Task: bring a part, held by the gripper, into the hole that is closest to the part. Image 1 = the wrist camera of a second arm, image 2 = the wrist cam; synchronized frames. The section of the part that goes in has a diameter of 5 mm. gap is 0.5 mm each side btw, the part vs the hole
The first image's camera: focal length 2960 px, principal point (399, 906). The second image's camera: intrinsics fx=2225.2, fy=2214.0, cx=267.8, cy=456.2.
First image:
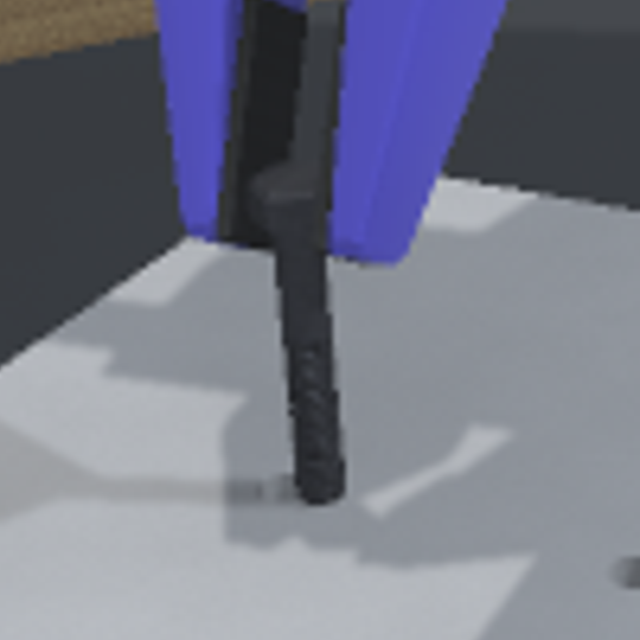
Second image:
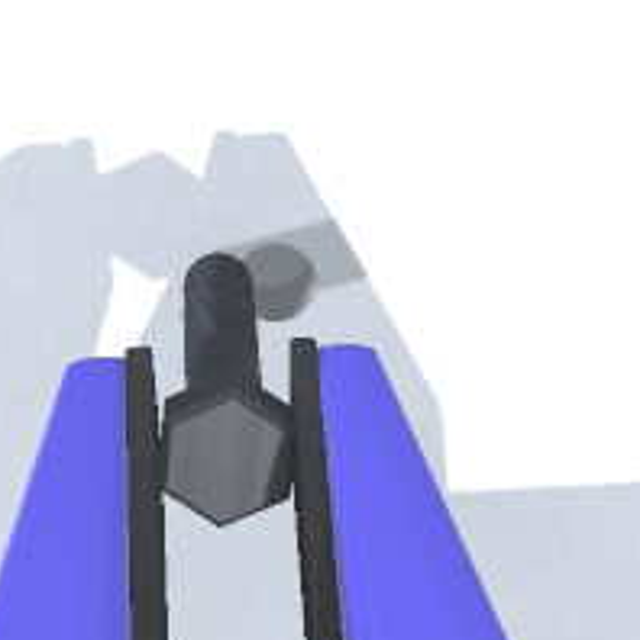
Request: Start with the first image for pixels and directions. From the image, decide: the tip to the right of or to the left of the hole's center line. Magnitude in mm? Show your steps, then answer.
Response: Tip at (322, 494), hole at (284, 488)
Gap along the axis ≈ 0.2 mm
Pushed straight in, it lands at (322, 495)
Its miss has a component of 36.5 px to the right
Scale that way ≈ 10.24 px/mm
Offset = 36.5 / 10.24 = 3.6 mm
Final answer: 3.6 mm right

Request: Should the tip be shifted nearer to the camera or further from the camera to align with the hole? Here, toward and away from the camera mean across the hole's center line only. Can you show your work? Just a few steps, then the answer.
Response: The first image: tip at (322, 494), hole at (284, 488)
The second image: tip at (217, 284), hole at (275, 283)
Let g be the gap along the axis, d the offset away from the first image's camera, and s the offset to the right in the first image
s ≈ 3.6 mm
In the first image it looks -0.9 mm out along the axis: 0.88 g + 0.47 d = -0.9
In the second image it looks -0.5 mm out along the axis: 0.32 g + 0.87 d + 0.36 s = -0.5
Solving: g = 0.1 mm, d = -2.1 mm
Final answer: Further
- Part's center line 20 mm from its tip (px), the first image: (304, 304)
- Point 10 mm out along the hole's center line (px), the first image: (275, 396)
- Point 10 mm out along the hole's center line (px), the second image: (281, 329)
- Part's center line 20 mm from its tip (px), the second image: (223, 384)
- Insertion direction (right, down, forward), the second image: [-0.04, -0.39, 0.92]
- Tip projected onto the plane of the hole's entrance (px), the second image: (217, 283)
